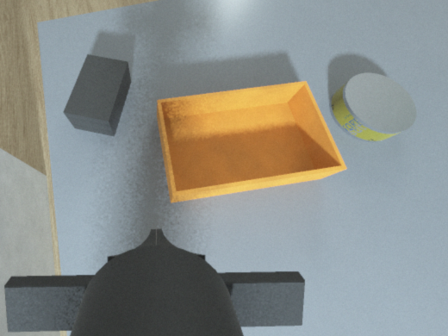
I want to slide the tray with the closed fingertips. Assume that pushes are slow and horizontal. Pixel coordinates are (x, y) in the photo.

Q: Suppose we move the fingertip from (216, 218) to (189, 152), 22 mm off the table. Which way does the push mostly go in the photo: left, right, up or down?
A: up

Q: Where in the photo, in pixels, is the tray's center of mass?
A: (238, 142)

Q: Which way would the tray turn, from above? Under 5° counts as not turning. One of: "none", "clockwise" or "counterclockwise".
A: clockwise
